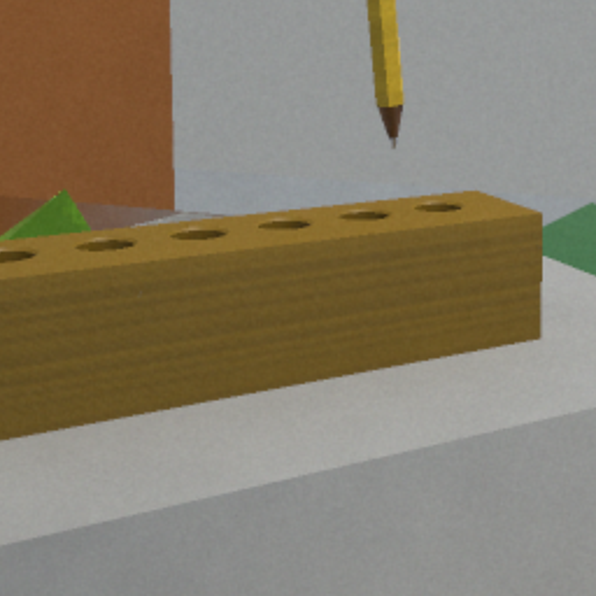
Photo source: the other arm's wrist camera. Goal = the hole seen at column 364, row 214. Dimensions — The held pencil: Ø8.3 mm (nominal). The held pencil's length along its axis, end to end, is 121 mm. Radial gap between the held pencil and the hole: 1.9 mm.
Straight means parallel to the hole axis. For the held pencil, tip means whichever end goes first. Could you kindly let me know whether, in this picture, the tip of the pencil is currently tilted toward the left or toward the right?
The tip is tilted toward the right.

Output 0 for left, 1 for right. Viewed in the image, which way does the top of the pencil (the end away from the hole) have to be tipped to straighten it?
1

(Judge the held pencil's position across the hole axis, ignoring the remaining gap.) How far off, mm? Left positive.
-7.7 mm

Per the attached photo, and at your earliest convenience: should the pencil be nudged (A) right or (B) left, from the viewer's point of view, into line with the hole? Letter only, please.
B

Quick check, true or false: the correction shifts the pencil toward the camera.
True

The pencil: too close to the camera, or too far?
Too far
